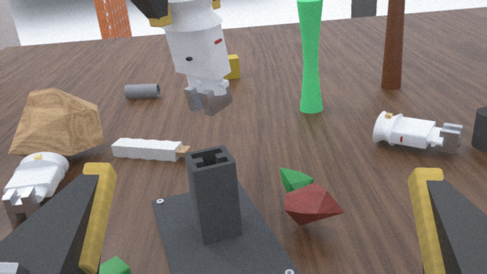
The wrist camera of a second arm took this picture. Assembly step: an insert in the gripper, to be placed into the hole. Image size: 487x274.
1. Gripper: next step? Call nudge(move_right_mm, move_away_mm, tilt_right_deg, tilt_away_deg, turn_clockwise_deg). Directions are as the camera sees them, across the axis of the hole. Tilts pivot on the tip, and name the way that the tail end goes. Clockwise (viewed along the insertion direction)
nudge(-4.3, 0.0, 7, 6, 30)
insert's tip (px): (211, 106)
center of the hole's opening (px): (209, 157)
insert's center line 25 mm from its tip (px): (200, 61)
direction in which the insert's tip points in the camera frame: [0.18, 0.84, 0.52]
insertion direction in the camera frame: [0.08, 0.90, 0.42]
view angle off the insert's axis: 63.6°
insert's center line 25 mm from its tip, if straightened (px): (206, 59)
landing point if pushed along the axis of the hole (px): (217, 156)
